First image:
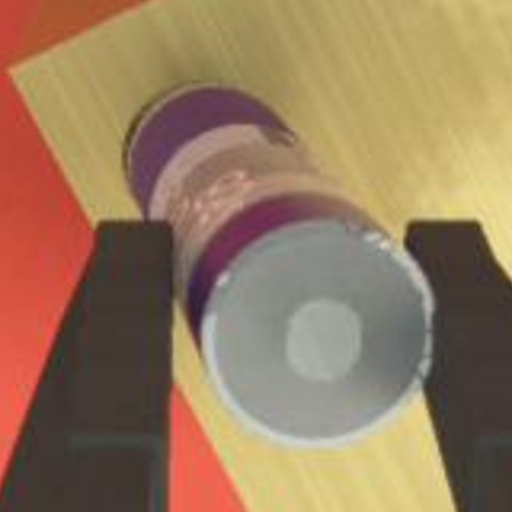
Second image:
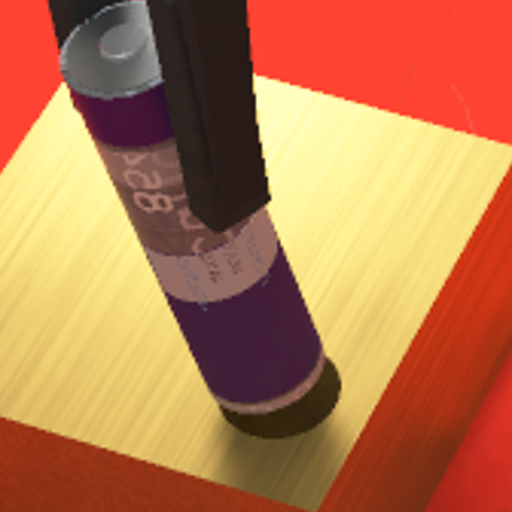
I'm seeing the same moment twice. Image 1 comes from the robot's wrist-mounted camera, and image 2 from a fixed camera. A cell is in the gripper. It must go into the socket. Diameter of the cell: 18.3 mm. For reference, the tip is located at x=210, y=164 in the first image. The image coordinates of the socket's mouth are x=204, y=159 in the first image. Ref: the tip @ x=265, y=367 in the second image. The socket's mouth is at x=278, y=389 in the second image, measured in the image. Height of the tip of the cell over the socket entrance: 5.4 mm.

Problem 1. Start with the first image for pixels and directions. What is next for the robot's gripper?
Swing the cell's rear end 7 degrees left and 5 degrees away from the camera, pivoting on its tip. Shift the cell 0.7 mm left and 1.0 mm away from the camera. Then guide it straight in.
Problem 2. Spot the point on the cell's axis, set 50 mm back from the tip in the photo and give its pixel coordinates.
x=287, y=284
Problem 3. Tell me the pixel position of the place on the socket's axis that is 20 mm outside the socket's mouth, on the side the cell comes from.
x=205, y=215
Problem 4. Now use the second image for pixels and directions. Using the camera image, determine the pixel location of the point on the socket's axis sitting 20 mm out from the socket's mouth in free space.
x=259, y=302
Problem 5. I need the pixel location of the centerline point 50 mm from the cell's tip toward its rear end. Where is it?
x=160, y=127
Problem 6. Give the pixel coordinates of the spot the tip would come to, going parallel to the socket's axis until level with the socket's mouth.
x=270, y=390
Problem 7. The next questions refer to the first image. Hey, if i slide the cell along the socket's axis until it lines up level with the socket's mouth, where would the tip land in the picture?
x=209, y=150
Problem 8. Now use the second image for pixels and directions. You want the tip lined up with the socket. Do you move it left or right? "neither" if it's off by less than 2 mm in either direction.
neither
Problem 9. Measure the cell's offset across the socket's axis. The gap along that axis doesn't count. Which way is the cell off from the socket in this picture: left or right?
left
